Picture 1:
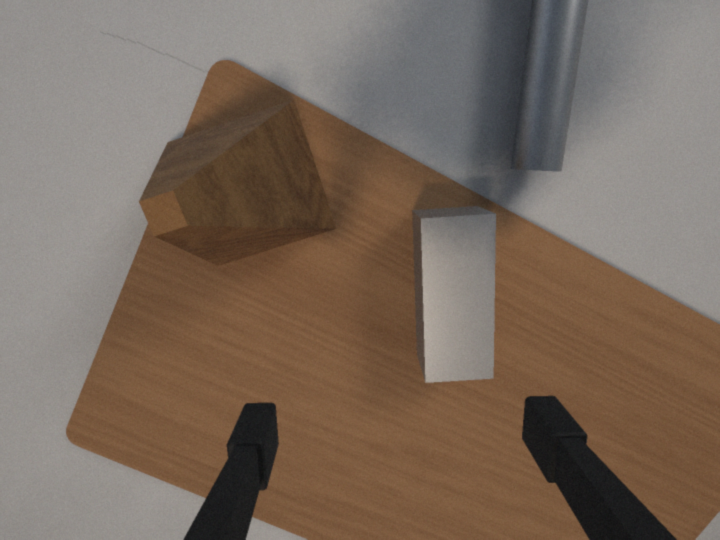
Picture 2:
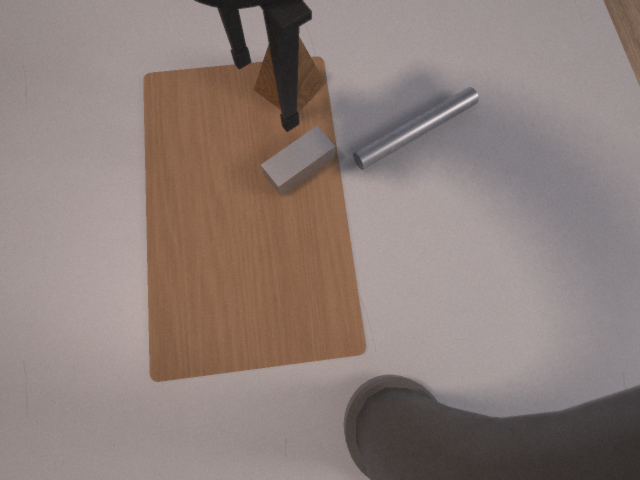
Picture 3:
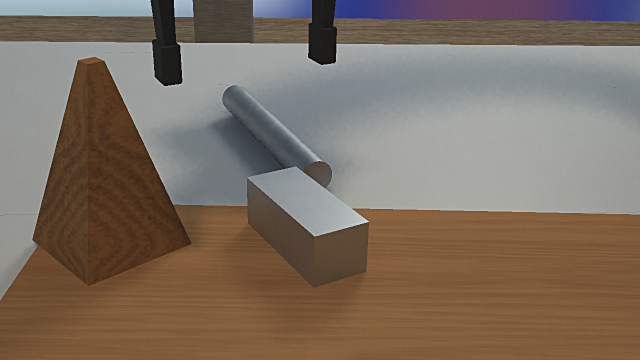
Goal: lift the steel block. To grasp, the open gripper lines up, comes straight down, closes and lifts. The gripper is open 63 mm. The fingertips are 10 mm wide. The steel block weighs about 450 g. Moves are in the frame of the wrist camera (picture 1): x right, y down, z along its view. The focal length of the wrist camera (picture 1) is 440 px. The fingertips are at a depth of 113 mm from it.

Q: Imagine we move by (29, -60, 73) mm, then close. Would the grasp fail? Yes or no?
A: No

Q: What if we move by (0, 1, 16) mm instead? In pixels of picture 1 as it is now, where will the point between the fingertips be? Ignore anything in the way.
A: (395, 407)

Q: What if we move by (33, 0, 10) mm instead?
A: (516, 409)

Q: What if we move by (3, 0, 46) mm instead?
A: (398, 377)

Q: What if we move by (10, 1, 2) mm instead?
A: (439, 422)

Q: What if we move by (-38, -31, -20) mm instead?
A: (231, 308)

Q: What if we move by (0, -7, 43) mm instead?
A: (389, 359)

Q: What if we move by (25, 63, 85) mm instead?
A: (439, 496)

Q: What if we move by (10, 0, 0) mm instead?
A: (438, 421)
